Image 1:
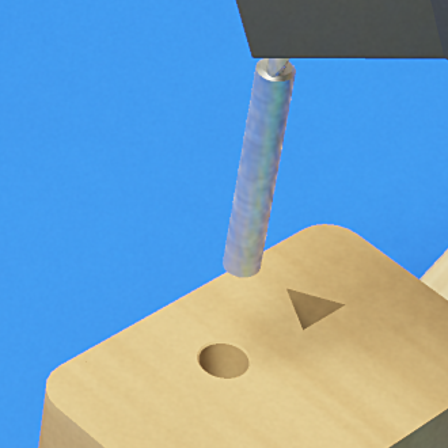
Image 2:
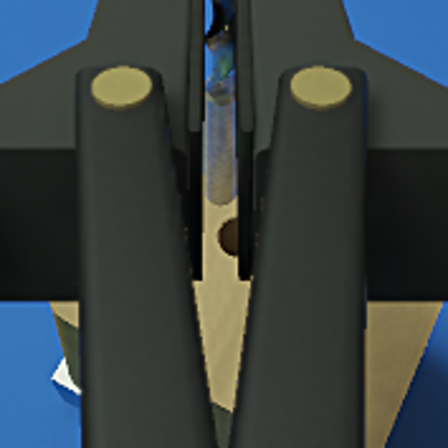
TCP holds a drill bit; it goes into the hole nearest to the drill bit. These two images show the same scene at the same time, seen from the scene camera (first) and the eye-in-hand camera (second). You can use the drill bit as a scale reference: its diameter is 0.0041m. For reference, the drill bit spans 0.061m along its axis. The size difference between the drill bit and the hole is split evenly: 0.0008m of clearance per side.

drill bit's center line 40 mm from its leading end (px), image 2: (222, 26)
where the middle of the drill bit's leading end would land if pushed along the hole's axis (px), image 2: (218, 240)
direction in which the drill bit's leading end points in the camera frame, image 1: [-0.16, 0.81, 0.57]
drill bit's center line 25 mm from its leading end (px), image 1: (273, 83)
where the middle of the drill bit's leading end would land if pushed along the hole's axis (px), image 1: (221, 376)
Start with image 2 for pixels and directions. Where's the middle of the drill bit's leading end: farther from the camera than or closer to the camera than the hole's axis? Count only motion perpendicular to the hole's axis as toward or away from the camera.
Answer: closer
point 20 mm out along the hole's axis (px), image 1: (248, 222)
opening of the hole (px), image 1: (224, 359)
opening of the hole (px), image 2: (239, 236)
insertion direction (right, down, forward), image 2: [-0.01, 0.61, 0.79]
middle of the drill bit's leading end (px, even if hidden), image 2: (220, 191)
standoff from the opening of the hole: 16 mm
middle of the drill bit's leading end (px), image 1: (241, 267)
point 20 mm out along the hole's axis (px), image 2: (243, 173)
